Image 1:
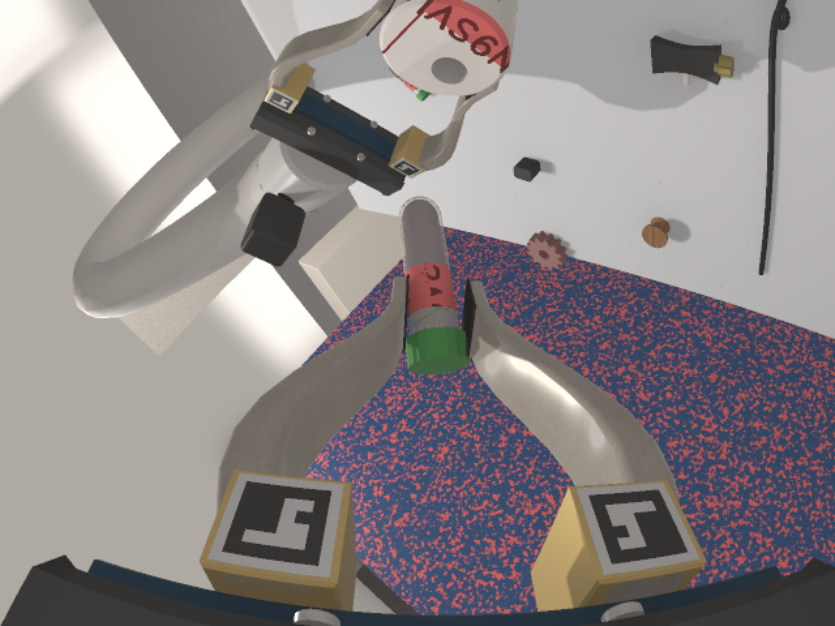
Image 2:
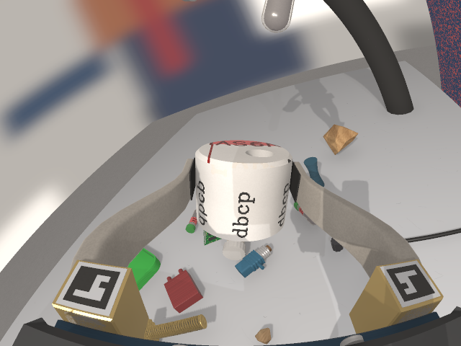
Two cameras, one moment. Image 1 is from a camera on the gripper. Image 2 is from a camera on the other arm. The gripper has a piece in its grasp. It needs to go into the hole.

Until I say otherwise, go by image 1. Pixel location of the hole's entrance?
(449, 71)
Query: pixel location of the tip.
(417, 201)
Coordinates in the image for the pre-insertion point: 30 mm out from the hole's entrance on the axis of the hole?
(435, 121)
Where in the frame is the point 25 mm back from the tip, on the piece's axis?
(426, 262)
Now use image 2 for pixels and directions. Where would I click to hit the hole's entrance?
(259, 153)
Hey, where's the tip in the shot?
(273, 30)
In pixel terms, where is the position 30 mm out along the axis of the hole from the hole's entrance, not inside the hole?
(263, 95)
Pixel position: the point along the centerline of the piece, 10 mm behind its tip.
(277, 14)
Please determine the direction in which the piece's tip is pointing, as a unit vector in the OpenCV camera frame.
[-0.23, 0.97, 0.07]
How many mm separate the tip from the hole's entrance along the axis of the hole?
63.2 mm
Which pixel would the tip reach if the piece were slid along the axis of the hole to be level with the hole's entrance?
(267, 155)
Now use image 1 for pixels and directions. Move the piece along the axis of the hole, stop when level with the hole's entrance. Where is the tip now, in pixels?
(450, 79)
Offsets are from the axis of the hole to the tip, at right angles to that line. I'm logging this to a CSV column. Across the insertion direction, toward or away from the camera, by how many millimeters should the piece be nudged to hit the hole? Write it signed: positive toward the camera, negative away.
4.8
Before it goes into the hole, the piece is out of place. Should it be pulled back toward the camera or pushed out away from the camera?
Pulled back
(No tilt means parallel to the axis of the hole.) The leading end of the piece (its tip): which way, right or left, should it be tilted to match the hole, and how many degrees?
Right, 17°
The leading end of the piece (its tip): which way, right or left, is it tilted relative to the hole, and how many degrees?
Left, 17°
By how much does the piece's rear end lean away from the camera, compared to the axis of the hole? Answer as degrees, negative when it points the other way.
-9
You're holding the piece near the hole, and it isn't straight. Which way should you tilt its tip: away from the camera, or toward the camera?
toward
